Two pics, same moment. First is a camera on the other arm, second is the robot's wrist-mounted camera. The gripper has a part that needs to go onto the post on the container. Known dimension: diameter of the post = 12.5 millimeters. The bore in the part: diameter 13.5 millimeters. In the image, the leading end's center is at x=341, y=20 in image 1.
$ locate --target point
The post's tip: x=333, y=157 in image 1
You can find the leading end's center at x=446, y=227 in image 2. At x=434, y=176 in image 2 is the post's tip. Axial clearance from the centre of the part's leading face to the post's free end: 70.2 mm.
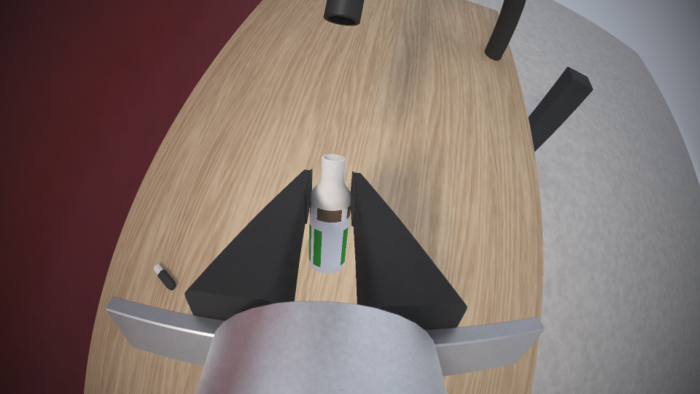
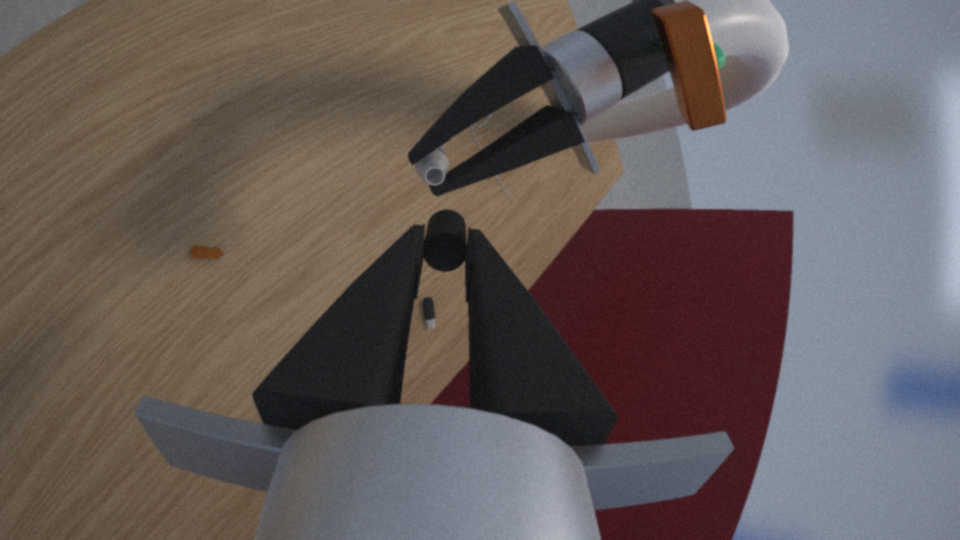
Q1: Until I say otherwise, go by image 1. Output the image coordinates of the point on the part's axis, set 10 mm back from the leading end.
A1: x=345, y=2
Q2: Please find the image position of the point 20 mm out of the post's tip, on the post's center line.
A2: x=336, y=119
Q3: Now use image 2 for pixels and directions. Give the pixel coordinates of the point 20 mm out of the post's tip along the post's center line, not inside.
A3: x=437, y=186
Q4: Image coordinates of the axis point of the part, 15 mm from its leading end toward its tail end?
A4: x=445, y=241
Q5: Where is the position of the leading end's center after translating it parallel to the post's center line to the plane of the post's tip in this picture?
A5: x=434, y=179
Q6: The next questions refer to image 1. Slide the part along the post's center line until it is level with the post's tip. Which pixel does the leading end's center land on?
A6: x=330, y=156
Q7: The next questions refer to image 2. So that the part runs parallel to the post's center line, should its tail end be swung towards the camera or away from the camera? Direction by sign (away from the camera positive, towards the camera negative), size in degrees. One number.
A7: 3
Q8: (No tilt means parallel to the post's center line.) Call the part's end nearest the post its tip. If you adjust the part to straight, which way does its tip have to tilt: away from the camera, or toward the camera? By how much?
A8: Toward the camera, 3 degrees
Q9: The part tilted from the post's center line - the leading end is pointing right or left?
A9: Right
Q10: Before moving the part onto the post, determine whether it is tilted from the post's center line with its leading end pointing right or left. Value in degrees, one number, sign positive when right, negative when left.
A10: 8
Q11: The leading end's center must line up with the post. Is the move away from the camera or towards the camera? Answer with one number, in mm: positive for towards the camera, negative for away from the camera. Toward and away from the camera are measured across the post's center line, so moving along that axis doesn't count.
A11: 2.0
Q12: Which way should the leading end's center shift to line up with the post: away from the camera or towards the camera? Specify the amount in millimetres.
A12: 2.0 mm towards
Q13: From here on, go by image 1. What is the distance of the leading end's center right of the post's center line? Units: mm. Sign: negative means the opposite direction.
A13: -1.7
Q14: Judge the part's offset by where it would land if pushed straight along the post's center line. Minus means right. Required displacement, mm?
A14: -1.7 mm
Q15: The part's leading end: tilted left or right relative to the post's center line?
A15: Left
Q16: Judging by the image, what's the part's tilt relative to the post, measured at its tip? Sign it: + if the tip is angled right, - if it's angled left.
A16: -5°
